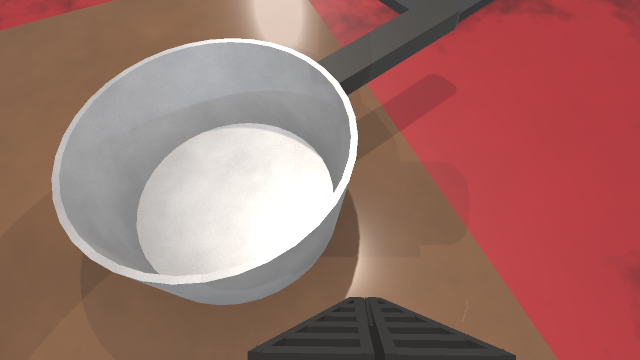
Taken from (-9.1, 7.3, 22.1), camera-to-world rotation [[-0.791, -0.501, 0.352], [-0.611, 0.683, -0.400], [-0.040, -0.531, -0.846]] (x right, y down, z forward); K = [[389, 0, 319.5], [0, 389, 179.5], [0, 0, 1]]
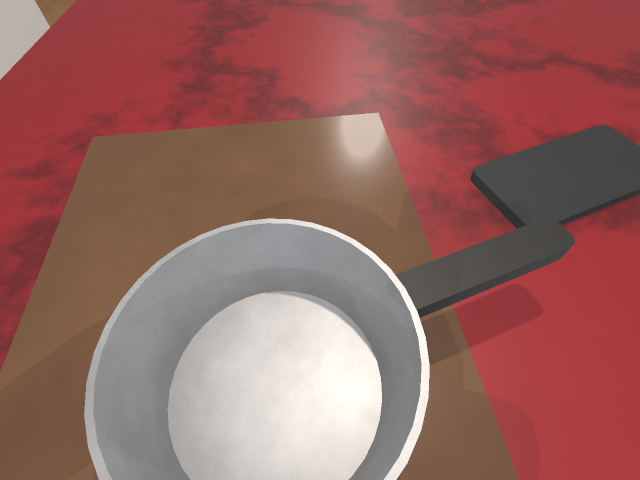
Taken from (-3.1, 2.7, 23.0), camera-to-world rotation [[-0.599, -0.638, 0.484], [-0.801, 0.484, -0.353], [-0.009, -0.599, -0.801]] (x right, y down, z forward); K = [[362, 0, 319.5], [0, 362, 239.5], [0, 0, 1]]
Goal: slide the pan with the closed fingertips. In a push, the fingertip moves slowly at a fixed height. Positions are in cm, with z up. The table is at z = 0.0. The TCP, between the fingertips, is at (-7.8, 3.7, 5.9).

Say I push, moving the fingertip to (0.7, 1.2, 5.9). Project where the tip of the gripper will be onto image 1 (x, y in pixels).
(252, 171)

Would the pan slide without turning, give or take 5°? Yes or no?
Yes

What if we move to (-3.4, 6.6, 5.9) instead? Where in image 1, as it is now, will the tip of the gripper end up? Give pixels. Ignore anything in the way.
(236, 309)

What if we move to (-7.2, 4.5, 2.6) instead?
(341, 342)
